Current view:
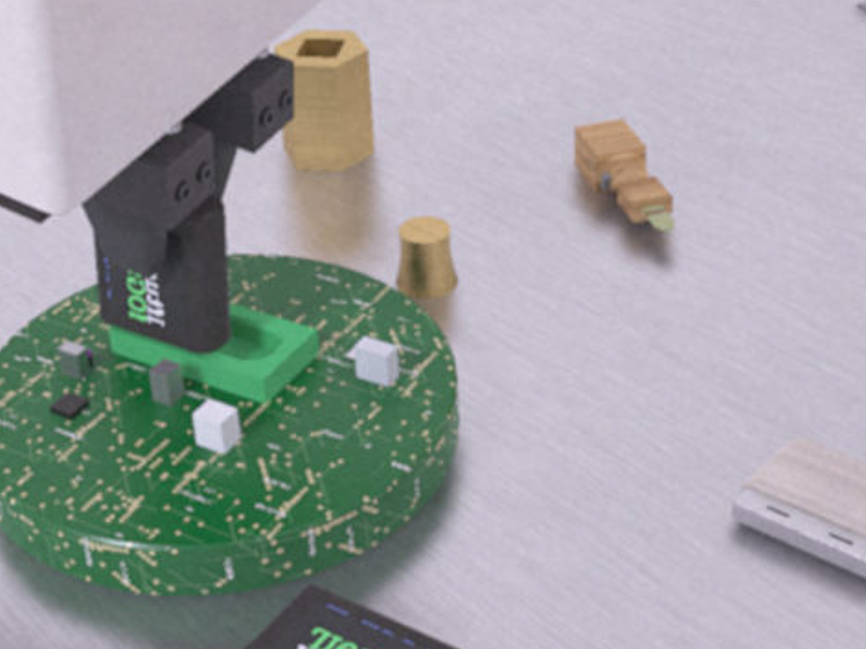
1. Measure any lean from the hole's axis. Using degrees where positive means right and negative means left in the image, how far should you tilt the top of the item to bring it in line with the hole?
-4.0°
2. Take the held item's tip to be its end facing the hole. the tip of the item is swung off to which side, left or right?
left
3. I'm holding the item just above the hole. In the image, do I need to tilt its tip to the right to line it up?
Yes
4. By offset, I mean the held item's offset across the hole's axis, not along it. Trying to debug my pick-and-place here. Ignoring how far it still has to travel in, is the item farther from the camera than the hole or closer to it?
Farther
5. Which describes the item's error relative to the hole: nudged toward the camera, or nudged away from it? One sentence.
It's nudged away from the camera.
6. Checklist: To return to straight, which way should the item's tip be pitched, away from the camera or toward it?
The tip should be pitched 4.1° away from the camera.
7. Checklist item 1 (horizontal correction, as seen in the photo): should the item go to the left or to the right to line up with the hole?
Right
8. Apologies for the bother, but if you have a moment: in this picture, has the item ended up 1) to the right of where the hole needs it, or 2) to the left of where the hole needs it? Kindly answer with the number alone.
2
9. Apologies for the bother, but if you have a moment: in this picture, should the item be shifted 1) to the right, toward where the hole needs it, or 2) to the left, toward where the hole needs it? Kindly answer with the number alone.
1
